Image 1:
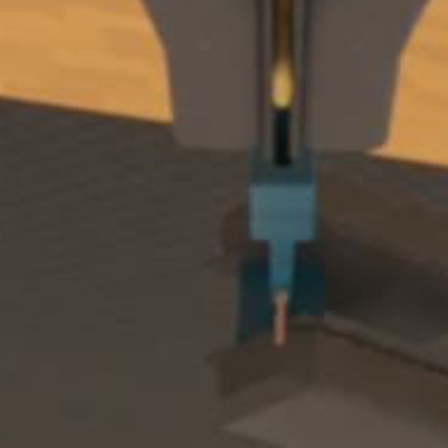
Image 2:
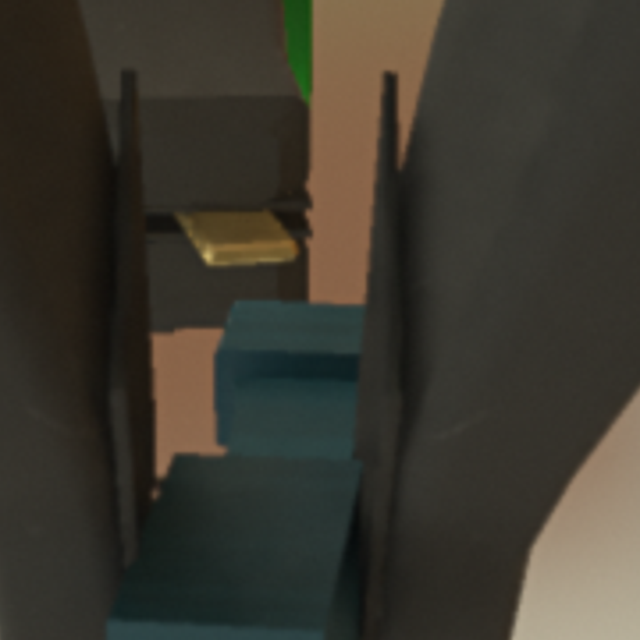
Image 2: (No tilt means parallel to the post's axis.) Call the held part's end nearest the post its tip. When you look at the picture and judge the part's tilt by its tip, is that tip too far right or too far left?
The tip is too far right.
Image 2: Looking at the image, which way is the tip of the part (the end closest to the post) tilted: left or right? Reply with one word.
right
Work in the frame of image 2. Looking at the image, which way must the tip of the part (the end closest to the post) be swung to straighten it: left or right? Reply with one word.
left
